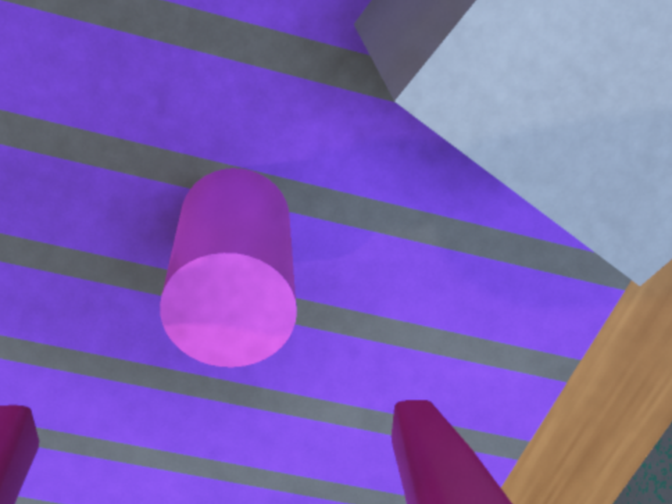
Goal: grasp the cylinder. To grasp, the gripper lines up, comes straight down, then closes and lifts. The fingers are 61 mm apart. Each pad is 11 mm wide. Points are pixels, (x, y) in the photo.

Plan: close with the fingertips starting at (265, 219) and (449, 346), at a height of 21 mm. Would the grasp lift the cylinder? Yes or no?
No
